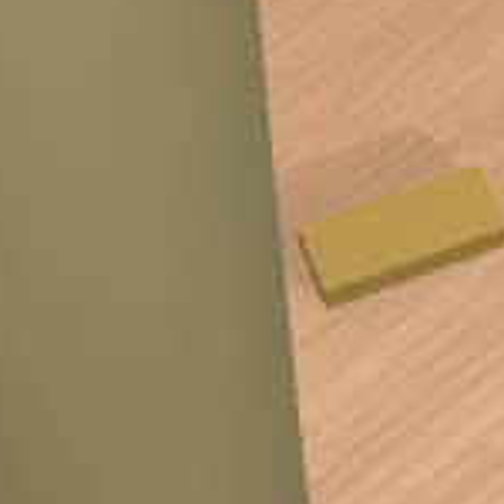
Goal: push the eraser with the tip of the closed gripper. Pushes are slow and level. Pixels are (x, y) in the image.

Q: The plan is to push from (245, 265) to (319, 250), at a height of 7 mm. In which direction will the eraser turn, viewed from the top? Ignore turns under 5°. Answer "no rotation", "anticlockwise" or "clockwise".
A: no rotation

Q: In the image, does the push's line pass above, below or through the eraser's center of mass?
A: Through it

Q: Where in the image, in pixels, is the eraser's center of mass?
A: (402, 235)
